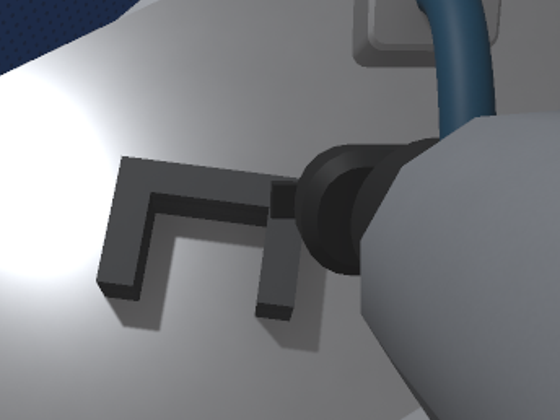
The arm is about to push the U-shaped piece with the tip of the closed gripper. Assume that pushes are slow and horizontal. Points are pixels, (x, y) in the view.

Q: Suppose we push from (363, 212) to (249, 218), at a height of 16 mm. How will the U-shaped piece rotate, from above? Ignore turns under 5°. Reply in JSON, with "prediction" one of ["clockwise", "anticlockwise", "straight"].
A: {"prediction": "straight"}
